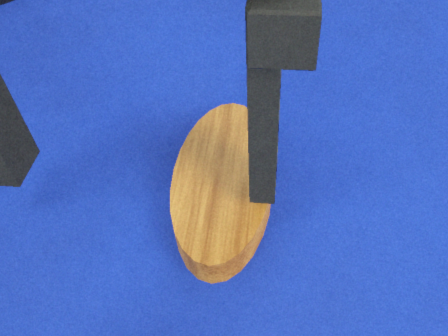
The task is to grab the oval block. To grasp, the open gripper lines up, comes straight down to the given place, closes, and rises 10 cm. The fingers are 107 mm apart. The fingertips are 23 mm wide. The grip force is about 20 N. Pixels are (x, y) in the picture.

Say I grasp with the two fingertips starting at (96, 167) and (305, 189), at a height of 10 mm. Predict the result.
It's held firmly, and lifts cleanly.
